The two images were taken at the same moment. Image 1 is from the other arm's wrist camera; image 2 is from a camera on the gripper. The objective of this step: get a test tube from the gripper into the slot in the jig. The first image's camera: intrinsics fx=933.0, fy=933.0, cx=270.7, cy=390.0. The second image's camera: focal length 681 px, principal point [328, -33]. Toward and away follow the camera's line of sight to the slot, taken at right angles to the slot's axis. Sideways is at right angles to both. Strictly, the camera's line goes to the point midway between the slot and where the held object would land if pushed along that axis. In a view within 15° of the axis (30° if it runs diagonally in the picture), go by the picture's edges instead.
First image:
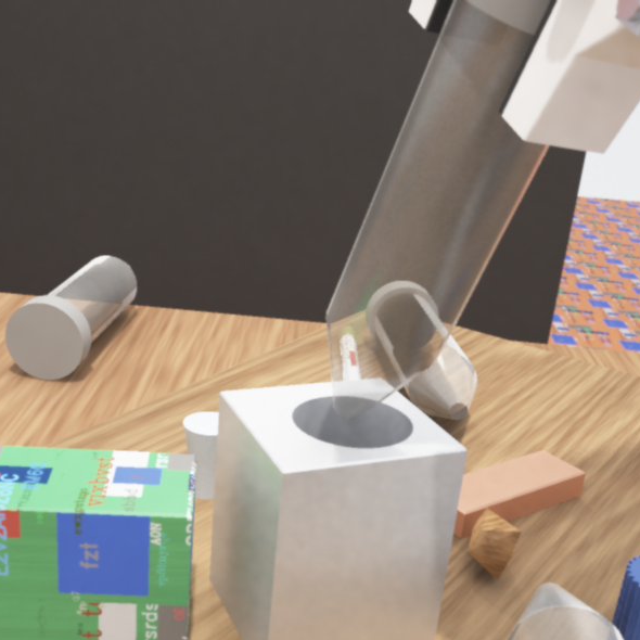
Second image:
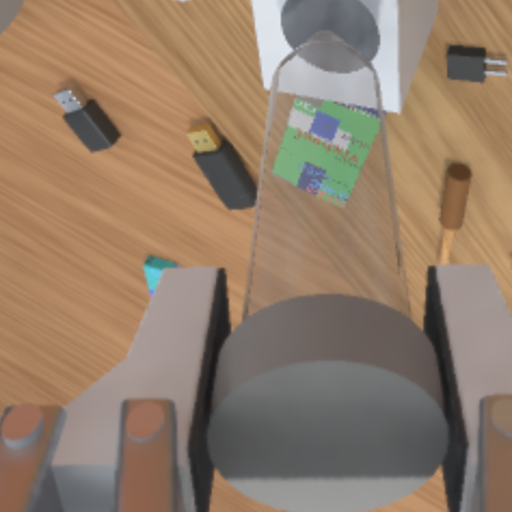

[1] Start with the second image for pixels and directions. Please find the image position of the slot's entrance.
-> [329, 30]
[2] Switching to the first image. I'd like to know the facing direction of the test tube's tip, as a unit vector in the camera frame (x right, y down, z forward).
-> [-0.28, 0.73, 0.62]
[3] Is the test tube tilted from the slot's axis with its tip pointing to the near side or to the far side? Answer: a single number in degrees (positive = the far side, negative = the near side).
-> +15
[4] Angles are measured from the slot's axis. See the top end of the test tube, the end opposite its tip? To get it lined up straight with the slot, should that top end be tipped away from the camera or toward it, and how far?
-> Away from the camera, 15 degrees.
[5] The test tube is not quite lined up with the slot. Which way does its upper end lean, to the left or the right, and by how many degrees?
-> To the right, 14°
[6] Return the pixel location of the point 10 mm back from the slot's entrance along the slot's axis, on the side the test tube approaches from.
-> [356, 382]
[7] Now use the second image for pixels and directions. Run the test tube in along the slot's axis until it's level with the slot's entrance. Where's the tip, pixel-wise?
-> [328, 35]
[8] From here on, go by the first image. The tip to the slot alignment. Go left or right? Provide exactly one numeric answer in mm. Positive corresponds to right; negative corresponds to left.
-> +2
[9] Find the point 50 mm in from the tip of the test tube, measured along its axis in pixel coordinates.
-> [427, 237]
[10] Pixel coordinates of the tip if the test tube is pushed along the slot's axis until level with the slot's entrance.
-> [345, 420]
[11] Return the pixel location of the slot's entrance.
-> [352, 420]
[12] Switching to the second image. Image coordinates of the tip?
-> [325, 40]
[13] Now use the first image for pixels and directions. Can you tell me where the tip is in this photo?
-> [347, 410]
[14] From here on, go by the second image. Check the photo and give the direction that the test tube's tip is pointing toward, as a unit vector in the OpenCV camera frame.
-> [-0.01, -0.40, 0.92]
